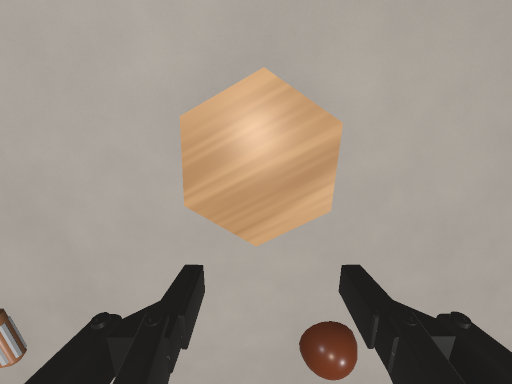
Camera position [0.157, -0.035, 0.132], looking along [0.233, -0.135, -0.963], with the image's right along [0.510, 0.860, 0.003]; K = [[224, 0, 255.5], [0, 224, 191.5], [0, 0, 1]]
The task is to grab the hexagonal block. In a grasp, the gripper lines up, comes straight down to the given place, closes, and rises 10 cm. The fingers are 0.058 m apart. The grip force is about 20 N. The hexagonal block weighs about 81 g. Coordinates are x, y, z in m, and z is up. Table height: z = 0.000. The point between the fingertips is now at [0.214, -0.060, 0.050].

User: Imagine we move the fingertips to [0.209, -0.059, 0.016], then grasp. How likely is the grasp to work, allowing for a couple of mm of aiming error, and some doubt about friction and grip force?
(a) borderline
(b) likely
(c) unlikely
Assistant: c
